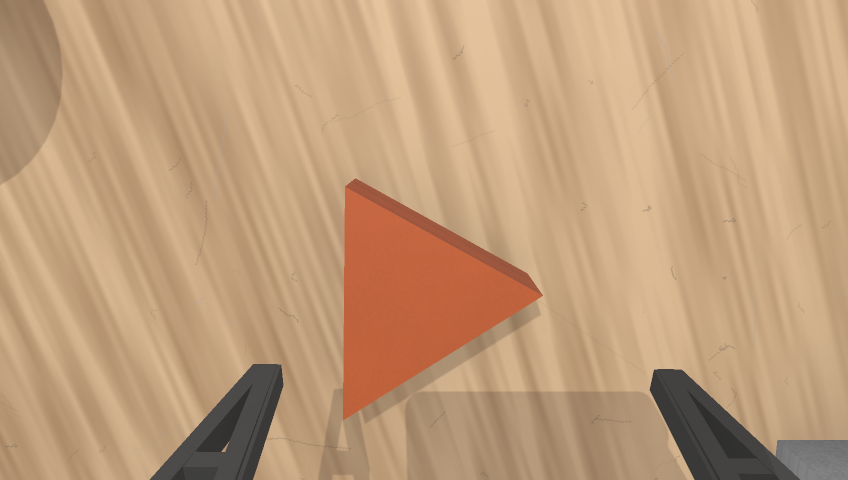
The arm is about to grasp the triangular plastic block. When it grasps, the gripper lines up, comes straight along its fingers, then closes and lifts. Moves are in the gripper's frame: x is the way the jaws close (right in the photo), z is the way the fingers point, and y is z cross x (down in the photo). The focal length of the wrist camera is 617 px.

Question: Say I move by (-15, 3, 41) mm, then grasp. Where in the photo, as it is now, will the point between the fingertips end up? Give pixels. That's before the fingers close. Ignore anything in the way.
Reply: (404, 289)

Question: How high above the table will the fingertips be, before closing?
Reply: 18 mm

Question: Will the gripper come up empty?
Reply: No.
